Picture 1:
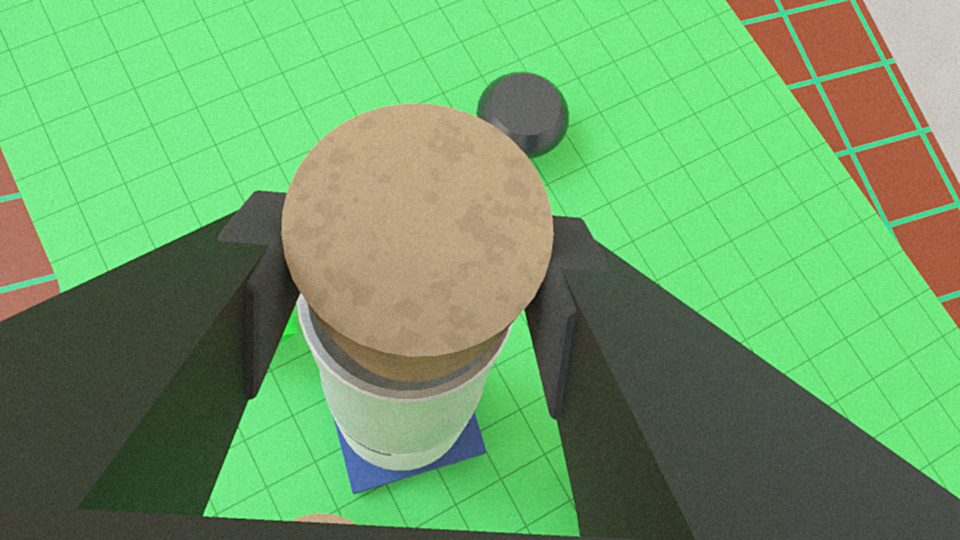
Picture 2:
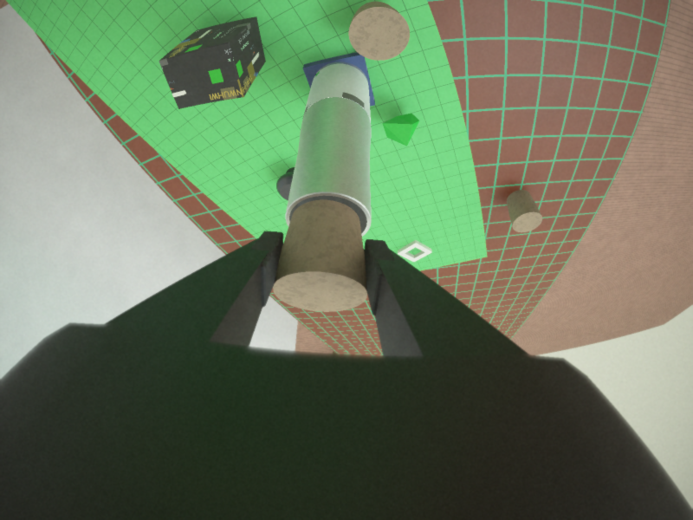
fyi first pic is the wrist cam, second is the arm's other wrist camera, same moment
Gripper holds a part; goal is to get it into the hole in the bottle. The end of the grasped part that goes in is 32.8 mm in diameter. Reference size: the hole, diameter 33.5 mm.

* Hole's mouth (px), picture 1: [408, 291]
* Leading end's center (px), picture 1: [414, 295]
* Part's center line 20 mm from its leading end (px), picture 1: [417, 256]
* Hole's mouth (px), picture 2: [328, 222]
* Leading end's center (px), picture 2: [325, 222]
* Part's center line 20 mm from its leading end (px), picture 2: [322, 263]
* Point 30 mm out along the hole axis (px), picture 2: [323, 285]
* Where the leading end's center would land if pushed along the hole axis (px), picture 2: [325, 220]
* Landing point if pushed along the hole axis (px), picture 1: [413, 297]

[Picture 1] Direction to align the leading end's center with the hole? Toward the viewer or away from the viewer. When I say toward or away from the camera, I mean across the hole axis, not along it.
Away

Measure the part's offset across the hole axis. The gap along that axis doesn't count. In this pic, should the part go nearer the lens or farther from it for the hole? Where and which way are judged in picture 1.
Farther

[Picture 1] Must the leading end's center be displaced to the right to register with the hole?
No

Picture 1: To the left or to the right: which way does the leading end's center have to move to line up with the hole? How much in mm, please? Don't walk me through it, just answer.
1.0 mm left

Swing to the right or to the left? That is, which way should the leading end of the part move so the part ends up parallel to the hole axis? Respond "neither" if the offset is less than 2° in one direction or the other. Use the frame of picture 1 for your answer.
neither

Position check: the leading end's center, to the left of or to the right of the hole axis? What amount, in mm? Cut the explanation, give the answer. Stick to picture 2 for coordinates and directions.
1.0 mm left
